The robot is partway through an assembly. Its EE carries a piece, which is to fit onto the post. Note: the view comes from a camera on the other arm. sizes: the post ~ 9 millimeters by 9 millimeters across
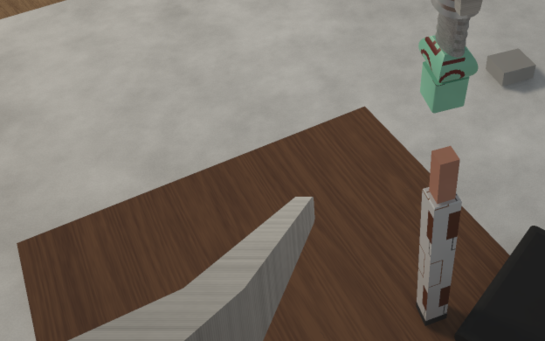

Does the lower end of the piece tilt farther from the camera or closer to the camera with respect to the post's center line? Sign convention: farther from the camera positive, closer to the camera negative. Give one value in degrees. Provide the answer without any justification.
6
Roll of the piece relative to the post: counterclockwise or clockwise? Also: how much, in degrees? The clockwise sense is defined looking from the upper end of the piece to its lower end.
0°
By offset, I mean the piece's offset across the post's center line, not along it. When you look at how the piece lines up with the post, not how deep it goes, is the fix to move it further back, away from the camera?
Yes
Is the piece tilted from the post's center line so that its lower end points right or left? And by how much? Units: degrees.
Left, 3°
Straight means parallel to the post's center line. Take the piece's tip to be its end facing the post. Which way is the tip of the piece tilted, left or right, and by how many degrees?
Left, 3 degrees
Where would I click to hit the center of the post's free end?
[445, 155]
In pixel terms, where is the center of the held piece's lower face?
[441, 98]
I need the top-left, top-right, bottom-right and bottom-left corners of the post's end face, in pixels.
[431, 150], [450, 145], [460, 159], [440, 164]
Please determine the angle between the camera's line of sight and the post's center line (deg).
46°
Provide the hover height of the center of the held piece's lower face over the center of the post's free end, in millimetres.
30.6 mm
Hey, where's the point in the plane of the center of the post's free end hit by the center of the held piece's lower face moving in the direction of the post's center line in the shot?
[437, 157]
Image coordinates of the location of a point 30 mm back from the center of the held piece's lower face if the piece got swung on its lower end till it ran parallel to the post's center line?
[447, 25]
